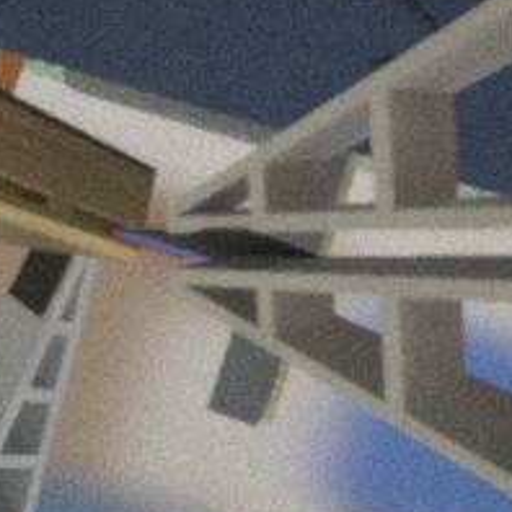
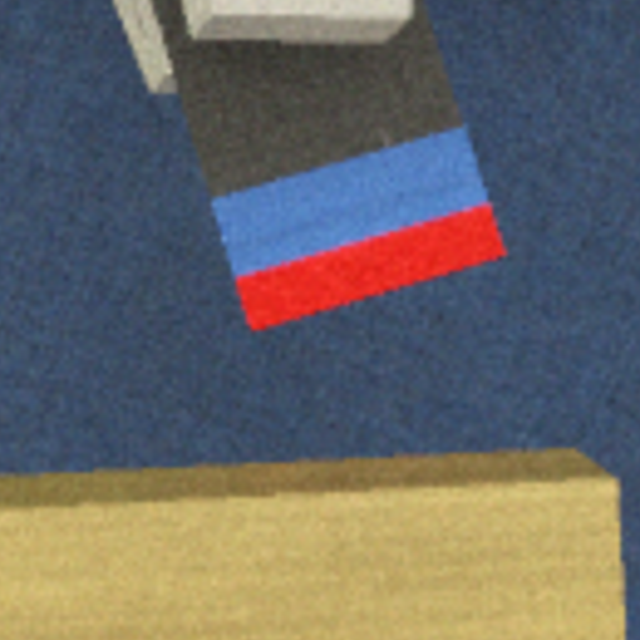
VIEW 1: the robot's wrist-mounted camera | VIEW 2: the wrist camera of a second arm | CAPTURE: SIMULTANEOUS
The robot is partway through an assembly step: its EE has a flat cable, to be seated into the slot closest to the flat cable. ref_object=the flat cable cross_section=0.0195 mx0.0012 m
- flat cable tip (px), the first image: (142, 243)
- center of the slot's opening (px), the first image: (106, 223)
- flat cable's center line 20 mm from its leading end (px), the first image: (212, 244)
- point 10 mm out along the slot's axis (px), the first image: (144, 227)
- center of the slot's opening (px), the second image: (406, 456)
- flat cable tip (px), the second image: (378, 293)
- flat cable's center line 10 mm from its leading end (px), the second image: (338, 164)
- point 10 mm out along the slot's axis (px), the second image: (400, 325)
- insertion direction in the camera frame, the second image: [0.05, 1.00, -0.05]
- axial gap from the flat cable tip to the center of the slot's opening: 12.0 mm
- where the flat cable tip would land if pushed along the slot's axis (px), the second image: (387, 456)
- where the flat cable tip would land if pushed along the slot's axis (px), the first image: (96, 237)
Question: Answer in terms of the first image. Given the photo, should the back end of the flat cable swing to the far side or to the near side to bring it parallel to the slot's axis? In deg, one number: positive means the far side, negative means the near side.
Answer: +14
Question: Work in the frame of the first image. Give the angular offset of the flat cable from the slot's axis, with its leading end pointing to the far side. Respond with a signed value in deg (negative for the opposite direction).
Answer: +14
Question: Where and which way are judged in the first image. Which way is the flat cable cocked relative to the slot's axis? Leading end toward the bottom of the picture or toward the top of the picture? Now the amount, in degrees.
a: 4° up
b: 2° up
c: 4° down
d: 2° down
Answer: c
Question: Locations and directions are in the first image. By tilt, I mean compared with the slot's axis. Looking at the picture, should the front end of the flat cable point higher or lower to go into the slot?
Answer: higher
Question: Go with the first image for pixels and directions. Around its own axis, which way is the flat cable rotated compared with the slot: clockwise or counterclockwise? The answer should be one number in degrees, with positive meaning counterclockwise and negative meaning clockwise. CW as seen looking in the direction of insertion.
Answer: -1
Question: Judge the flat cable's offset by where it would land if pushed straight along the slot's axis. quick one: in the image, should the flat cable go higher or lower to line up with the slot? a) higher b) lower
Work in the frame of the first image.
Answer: a
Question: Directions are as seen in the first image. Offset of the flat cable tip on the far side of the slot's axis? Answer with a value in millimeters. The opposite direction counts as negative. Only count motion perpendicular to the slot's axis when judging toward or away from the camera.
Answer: -2.4
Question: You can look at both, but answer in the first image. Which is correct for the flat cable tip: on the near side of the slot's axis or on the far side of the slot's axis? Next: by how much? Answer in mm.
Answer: 2.4 mm to the near side
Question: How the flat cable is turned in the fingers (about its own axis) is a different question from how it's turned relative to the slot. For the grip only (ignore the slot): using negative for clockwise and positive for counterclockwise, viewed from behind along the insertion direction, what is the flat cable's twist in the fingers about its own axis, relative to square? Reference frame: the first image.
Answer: -21°
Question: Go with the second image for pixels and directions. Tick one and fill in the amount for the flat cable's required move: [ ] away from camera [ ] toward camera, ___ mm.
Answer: Away from camera, 3.7 mm
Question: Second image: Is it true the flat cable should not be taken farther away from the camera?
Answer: No
